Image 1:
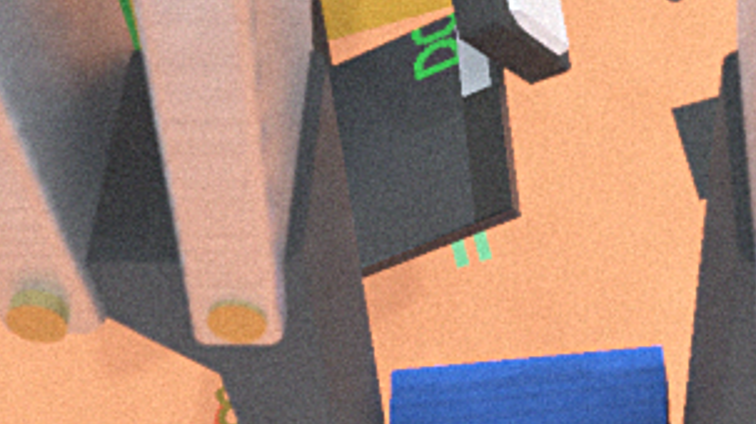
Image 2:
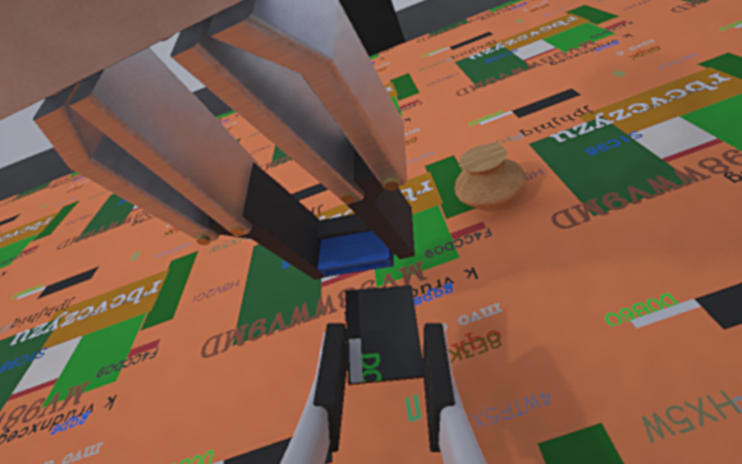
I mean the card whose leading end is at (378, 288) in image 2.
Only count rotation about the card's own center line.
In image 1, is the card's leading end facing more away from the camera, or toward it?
toward

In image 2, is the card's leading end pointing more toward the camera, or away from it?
away
